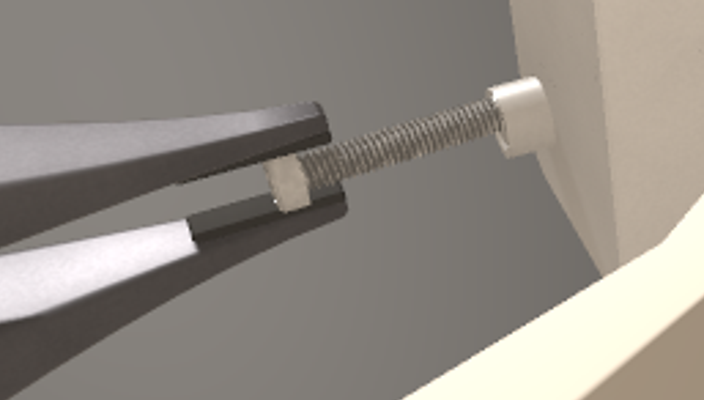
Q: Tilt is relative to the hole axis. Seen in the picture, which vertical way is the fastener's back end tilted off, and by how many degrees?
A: Down, 2°
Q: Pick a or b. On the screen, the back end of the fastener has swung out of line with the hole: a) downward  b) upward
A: a
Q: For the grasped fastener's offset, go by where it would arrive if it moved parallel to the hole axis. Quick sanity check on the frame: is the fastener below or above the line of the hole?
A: Above
